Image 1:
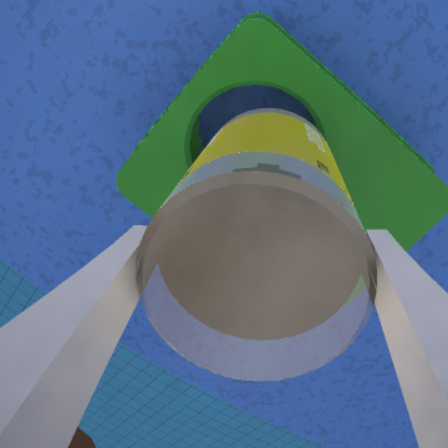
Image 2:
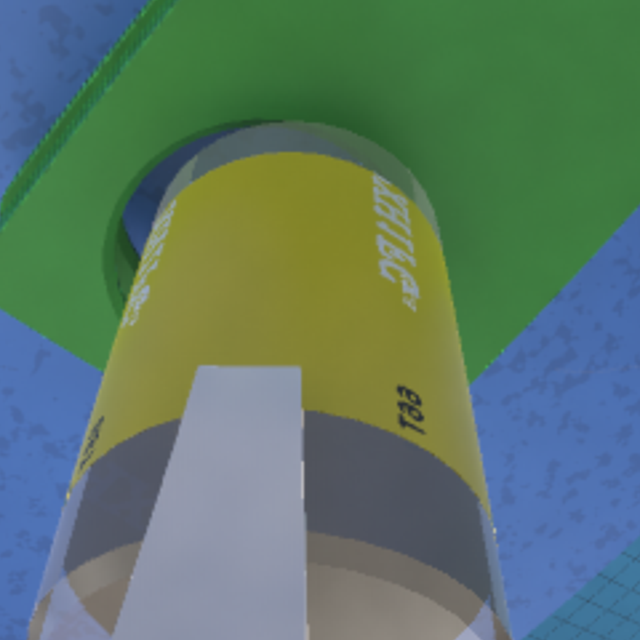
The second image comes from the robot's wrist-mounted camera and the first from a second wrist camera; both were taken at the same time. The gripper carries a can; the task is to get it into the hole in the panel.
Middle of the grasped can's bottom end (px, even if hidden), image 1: (269, 171)
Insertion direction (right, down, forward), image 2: [-0.16, -0.34, 0.93]
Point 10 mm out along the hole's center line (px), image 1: (254, 160)
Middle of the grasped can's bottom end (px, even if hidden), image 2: (296, 248)
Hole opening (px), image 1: (255, 150)
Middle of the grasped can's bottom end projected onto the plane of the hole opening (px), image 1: (269, 166)
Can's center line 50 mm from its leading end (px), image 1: (263, 216)
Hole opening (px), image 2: (258, 264)
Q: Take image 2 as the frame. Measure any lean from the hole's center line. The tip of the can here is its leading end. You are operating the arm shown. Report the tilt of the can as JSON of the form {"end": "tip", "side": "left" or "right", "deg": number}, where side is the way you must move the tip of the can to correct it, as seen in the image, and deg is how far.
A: {"end": "tip", "side": "left", "deg": 9}
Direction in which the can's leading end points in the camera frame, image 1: [-0.03, -0.19, 0.98]
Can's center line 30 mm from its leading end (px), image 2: (289, 347)
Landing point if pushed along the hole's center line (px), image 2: (292, 235)
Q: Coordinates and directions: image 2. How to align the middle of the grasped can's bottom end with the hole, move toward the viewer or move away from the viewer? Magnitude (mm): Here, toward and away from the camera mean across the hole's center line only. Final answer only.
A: Away, 4.5 mm
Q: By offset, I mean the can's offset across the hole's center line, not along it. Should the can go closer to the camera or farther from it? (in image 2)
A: Farther
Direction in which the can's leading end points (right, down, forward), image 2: [-0.01, -0.38, 0.93]
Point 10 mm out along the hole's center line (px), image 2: (262, 291)
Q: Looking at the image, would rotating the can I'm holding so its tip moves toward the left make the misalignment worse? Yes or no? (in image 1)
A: No
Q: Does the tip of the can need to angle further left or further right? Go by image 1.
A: Further left
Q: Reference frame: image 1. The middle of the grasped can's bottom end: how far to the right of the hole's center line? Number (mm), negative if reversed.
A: +5.8
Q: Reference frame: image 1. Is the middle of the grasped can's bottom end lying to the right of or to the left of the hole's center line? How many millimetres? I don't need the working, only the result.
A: Right, 5.8 mm
